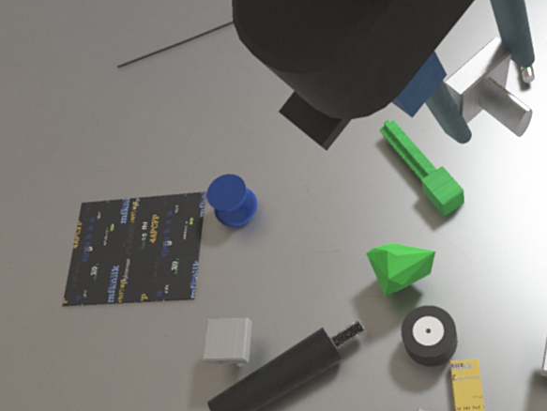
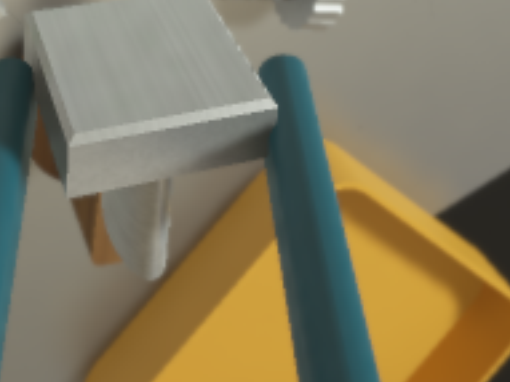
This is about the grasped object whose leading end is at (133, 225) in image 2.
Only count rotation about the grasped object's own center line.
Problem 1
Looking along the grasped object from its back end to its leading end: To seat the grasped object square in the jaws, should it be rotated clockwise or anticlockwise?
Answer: Clockwise
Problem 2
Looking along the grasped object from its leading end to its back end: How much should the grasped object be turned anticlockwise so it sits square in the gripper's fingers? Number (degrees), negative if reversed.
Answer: +17
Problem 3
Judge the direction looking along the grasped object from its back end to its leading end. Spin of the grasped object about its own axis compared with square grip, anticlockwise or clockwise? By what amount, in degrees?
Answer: 17° anticlockwise
